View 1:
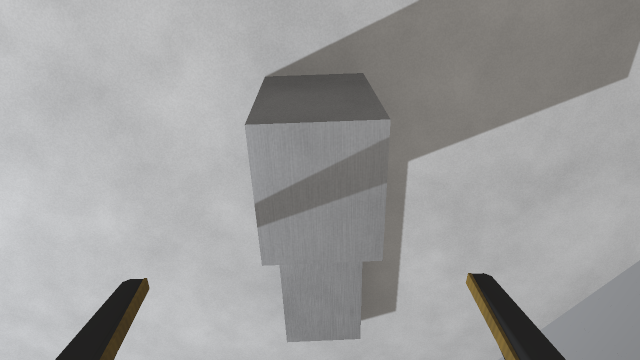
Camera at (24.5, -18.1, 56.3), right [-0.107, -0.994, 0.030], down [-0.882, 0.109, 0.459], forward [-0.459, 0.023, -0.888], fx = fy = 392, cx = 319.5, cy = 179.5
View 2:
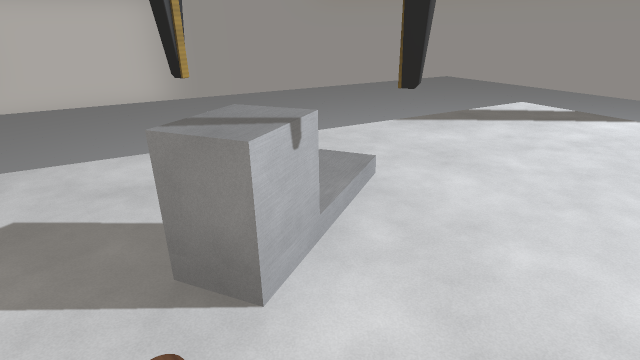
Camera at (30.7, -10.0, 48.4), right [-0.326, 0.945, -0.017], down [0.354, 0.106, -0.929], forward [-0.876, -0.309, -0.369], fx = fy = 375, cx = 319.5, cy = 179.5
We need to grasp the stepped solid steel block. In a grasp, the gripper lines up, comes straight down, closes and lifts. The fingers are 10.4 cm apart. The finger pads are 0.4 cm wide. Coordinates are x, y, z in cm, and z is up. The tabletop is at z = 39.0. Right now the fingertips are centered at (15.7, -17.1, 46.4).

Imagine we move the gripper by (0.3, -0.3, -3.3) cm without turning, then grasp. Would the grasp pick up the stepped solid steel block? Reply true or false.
true

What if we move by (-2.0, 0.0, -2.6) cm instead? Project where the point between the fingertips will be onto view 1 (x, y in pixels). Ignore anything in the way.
(315, 275)
